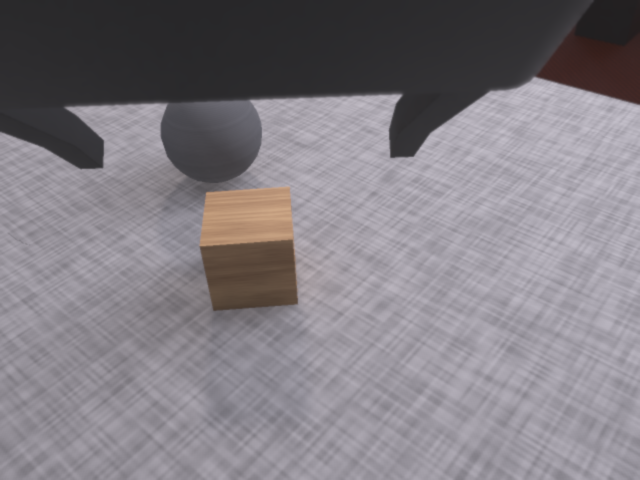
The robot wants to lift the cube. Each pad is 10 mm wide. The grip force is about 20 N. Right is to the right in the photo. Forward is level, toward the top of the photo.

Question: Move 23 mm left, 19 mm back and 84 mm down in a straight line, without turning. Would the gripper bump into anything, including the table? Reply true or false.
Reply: true
